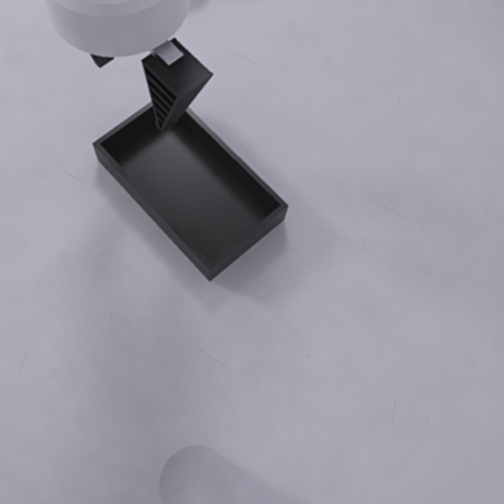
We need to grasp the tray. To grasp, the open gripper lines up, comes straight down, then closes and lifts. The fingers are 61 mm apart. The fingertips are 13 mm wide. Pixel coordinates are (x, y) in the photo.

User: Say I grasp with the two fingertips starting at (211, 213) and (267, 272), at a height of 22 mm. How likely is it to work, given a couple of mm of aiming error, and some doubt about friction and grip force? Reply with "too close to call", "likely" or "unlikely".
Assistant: likely
